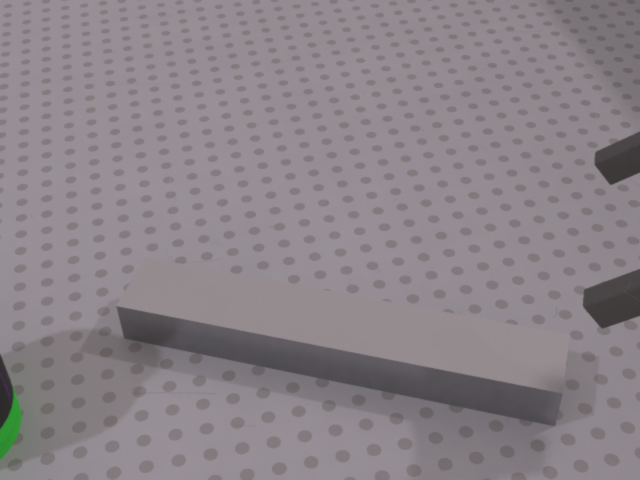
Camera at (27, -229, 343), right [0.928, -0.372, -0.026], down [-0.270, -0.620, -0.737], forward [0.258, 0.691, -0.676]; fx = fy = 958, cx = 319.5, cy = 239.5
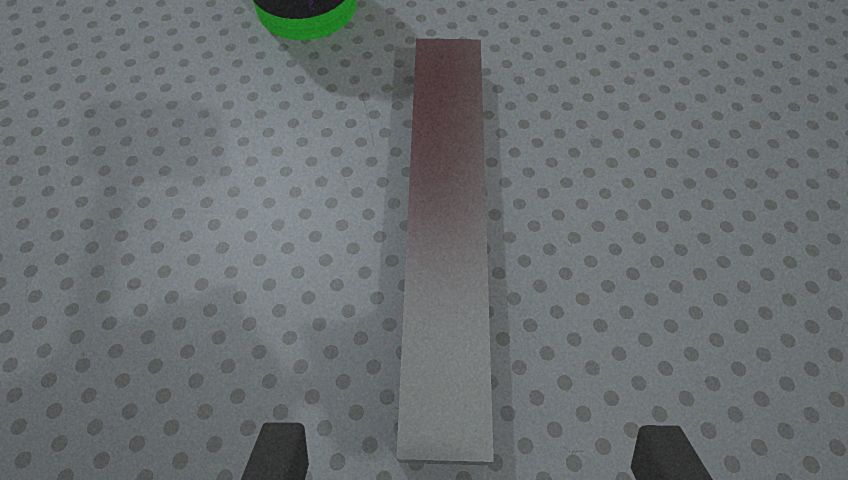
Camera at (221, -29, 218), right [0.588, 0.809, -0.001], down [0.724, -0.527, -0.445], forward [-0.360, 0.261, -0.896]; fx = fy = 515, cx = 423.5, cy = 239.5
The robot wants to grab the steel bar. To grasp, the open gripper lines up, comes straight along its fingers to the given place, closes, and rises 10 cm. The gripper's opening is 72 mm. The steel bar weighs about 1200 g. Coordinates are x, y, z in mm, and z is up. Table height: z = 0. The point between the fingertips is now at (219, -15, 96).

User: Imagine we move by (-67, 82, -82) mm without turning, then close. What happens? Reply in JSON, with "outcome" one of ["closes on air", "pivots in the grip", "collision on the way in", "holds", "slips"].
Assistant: {"outcome": "collision on the way in"}

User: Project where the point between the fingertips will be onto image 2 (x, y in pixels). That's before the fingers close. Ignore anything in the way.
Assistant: (505, 217)

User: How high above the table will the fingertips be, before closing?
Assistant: 14 mm

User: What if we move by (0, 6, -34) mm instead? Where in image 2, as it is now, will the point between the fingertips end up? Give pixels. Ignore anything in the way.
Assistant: (478, 442)

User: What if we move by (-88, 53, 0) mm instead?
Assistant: (428, 91)

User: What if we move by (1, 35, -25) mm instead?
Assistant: (563, 377)

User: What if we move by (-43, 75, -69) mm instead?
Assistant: (535, 253)

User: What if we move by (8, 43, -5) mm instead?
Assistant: (627, 366)
